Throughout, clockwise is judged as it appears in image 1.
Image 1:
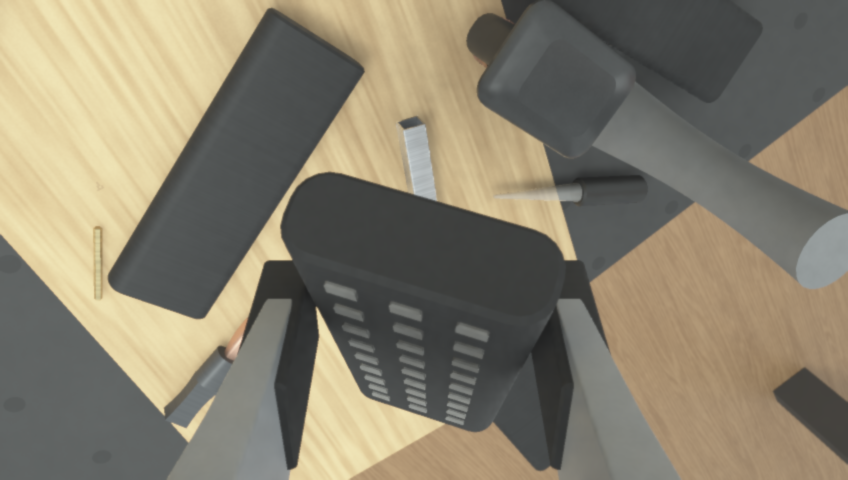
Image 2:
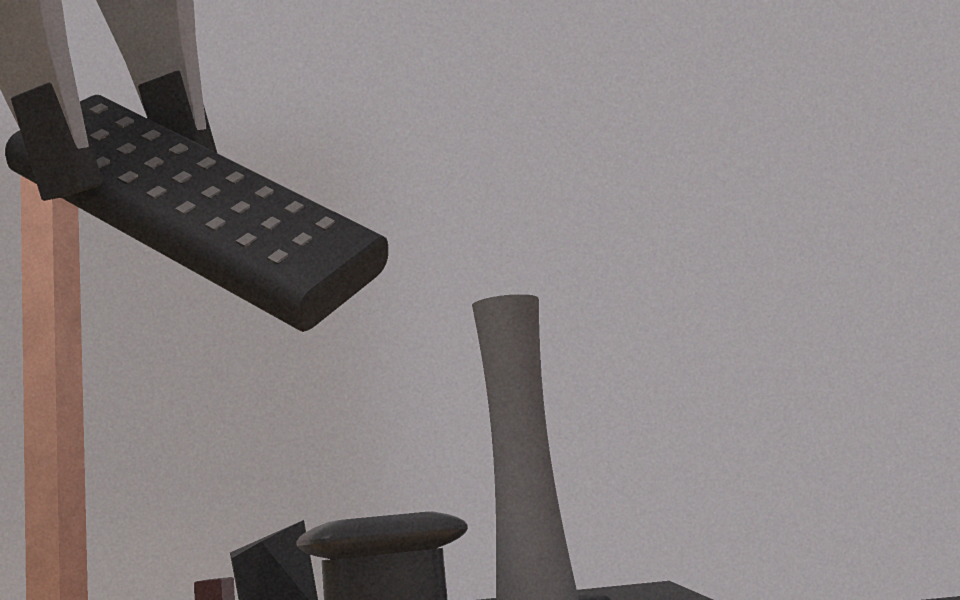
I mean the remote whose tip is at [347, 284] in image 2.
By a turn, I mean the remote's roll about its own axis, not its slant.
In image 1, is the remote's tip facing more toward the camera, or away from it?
Away

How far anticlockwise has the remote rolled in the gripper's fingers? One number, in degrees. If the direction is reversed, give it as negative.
-18
